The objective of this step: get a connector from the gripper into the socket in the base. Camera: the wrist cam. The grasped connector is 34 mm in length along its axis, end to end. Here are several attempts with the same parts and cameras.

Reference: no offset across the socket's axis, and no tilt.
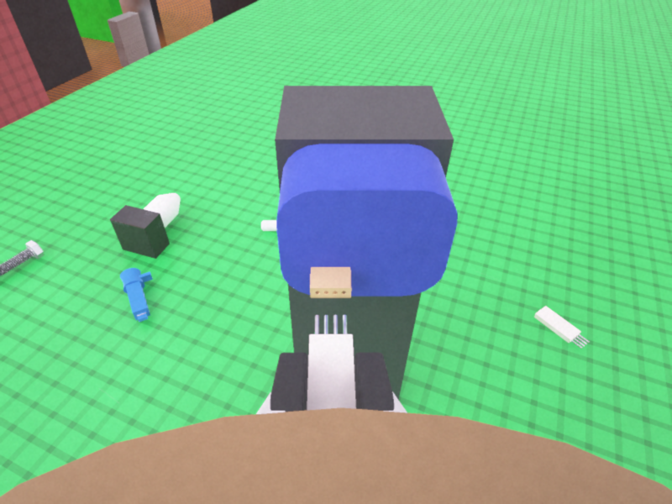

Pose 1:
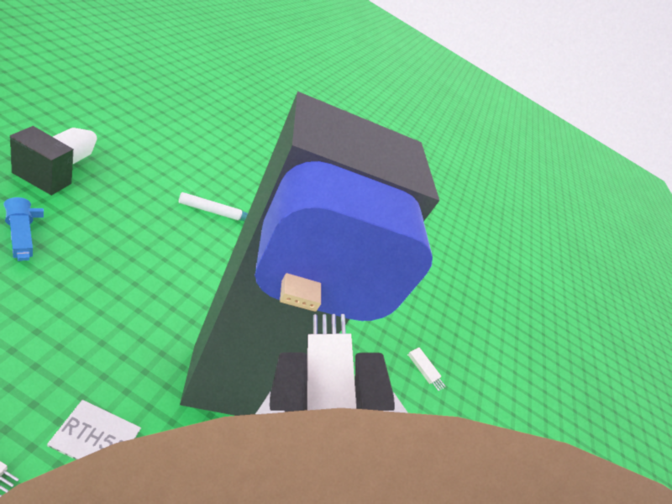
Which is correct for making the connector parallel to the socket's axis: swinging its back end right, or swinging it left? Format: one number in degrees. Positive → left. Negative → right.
1
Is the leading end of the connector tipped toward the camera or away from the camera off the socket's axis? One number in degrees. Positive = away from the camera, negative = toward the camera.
0
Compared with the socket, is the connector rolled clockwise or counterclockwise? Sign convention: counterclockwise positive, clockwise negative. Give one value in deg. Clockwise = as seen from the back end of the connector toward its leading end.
24
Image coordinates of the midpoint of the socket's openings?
(300, 302)
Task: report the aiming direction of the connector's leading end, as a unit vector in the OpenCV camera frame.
[-0.02, -0.69, 0.73]

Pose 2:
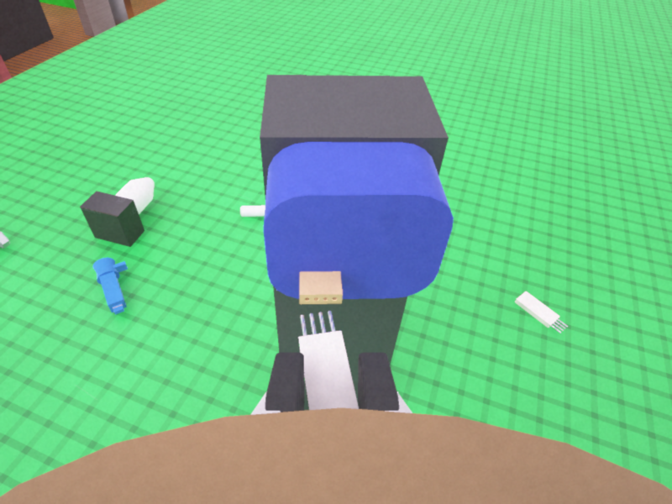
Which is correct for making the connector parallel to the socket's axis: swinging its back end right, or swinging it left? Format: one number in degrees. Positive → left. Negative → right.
7
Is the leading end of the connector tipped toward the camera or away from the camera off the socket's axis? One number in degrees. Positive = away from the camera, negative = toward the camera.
-1
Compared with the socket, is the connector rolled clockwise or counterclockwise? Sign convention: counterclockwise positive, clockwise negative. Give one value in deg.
2
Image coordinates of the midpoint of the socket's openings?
(320, 299)
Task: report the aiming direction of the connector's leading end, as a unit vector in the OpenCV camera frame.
[-0.17, -0.71, 0.68]

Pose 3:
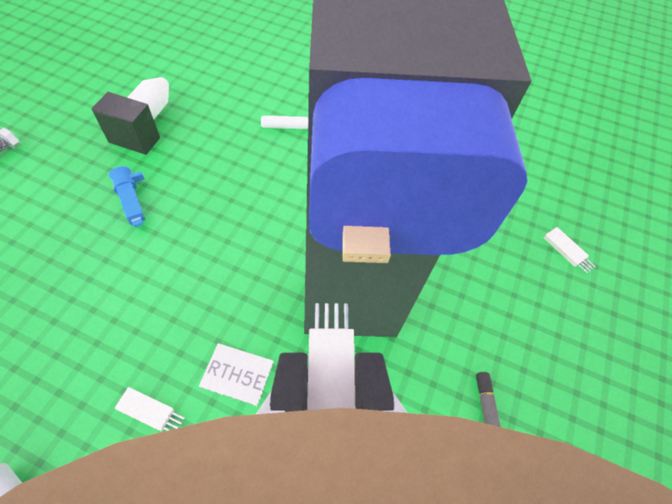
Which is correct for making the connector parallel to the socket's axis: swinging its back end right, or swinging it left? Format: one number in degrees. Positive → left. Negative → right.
0
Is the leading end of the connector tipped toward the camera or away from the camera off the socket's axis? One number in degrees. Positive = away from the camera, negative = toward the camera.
-3
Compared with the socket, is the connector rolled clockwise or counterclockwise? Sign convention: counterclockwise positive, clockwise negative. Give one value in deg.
3
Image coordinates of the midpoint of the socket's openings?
(366, 258)
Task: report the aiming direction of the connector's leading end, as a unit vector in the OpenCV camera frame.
[0.01, -0.88, 0.48]

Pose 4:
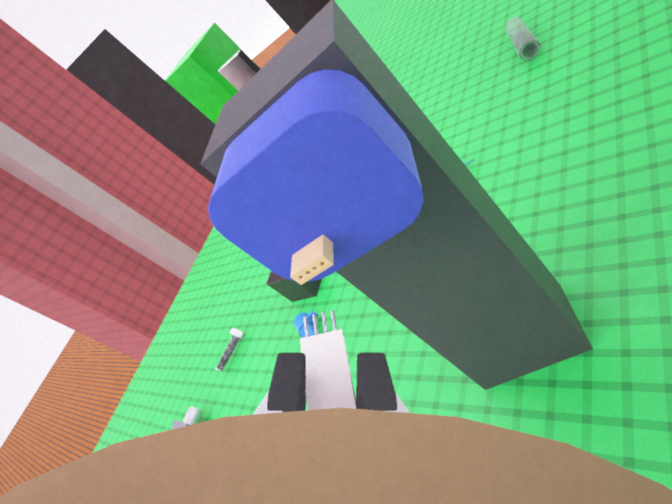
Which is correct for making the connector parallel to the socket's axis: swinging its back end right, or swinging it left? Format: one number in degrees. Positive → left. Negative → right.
8
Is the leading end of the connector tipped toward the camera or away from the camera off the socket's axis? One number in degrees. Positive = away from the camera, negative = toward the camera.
-3
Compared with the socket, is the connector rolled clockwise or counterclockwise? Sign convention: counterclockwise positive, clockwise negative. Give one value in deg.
-31
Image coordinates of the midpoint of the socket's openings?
(311, 270)
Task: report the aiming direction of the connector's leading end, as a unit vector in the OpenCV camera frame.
[-0.13, -0.71, 0.69]

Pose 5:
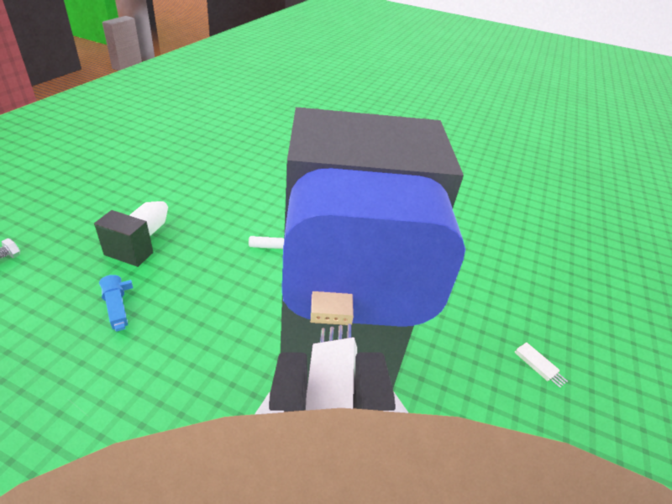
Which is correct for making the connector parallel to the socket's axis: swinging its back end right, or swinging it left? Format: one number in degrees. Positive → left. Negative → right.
-3
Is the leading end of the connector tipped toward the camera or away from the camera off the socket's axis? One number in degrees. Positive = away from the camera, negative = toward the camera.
11
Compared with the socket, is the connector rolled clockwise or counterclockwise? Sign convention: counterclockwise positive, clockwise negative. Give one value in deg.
20
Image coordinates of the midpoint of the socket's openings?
(331, 318)
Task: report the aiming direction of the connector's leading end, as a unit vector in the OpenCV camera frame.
[0.06, -0.49, 0.87]

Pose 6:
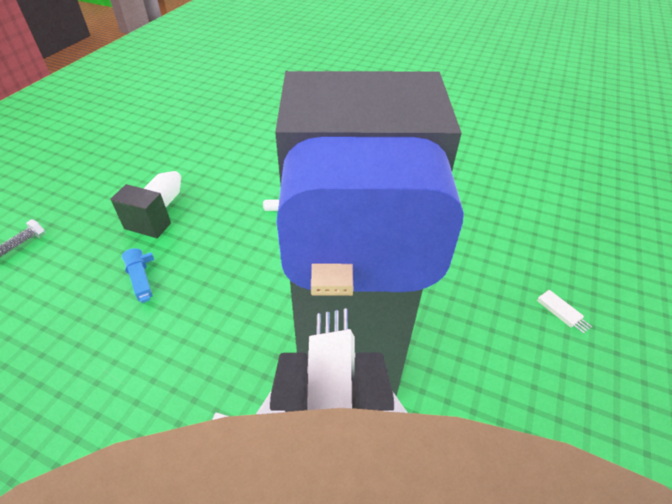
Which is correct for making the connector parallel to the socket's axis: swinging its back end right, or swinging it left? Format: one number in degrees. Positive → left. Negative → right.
0
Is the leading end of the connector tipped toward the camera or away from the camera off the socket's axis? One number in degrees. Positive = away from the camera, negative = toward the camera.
-1
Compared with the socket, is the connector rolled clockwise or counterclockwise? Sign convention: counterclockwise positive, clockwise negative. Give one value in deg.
19
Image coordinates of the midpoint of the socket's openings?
(332, 290)
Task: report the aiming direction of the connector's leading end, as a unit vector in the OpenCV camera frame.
[0.02, -0.74, 0.67]

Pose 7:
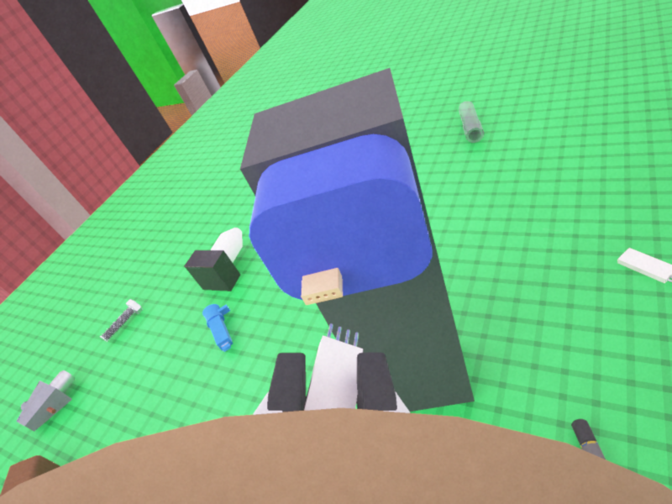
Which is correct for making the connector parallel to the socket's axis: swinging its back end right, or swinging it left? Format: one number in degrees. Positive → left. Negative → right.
-8
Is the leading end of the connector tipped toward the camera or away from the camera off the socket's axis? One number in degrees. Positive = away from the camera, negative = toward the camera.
15
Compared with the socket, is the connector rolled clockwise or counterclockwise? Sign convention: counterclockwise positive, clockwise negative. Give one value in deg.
-35
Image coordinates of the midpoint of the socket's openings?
(321, 296)
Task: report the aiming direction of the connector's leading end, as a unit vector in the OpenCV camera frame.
[0.15, -0.46, 0.88]
